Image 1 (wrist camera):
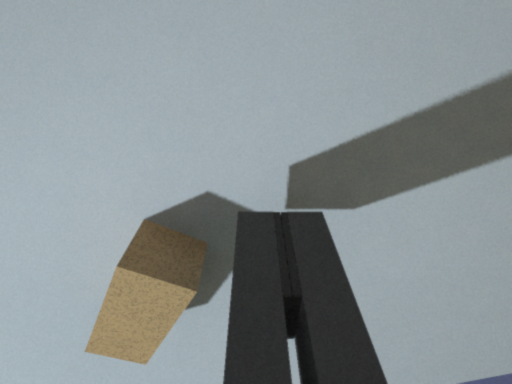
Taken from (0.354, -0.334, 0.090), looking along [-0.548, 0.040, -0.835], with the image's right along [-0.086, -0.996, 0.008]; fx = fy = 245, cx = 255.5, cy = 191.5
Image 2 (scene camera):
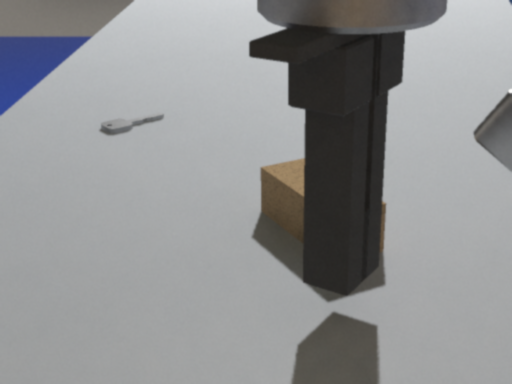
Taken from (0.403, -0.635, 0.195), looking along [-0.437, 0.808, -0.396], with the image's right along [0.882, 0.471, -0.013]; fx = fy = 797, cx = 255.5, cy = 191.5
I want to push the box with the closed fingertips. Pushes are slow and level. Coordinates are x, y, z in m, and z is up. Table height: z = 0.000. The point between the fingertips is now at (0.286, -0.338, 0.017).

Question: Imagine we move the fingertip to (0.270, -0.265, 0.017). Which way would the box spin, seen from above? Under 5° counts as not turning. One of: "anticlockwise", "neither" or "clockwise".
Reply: anticlockwise

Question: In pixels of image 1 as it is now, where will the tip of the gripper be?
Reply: (115, 271)

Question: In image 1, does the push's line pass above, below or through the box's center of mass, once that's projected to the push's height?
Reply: Above it

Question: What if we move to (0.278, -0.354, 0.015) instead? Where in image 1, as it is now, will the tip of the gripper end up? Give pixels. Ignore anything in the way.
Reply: (316, 242)

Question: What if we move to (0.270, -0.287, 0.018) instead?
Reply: (162, 269)
